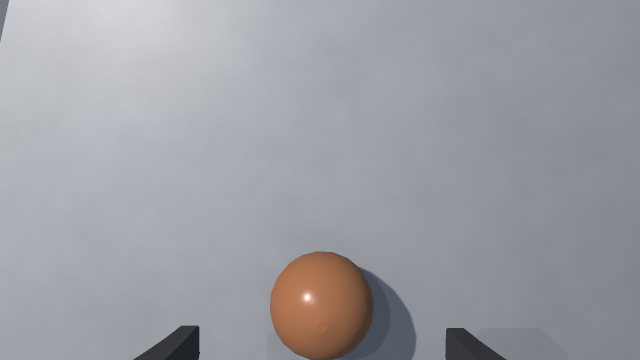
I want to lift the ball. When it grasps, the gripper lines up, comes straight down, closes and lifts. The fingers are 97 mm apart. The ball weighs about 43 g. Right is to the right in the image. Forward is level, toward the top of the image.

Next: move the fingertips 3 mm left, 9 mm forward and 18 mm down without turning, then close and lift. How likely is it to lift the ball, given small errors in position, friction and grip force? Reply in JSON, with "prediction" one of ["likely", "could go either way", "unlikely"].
{"prediction": "unlikely"}

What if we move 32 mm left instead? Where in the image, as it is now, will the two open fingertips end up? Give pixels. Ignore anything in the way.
(117, 340) and (362, 342)
